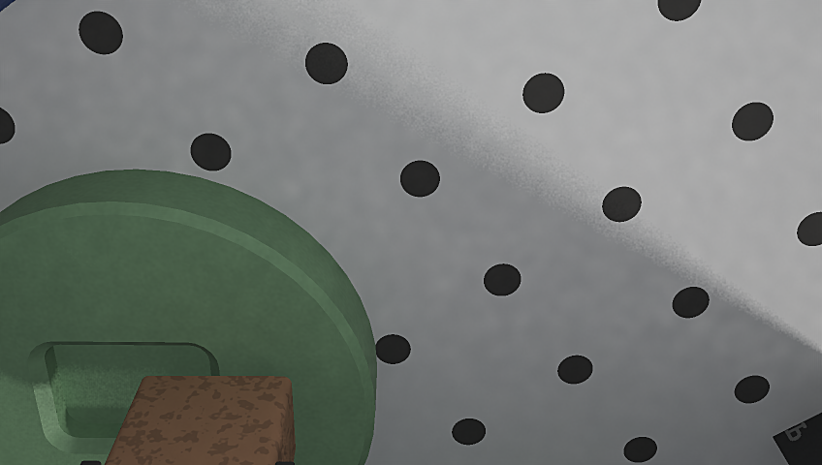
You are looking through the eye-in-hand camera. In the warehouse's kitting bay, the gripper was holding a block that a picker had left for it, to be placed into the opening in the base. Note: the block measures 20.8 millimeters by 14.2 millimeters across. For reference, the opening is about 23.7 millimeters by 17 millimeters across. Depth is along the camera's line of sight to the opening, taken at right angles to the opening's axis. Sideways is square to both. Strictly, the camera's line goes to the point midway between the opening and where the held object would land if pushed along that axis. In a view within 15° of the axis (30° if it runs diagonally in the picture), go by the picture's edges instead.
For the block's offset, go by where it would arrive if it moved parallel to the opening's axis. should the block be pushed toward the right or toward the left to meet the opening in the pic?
toward the left
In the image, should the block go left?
Yes
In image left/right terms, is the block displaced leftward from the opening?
No
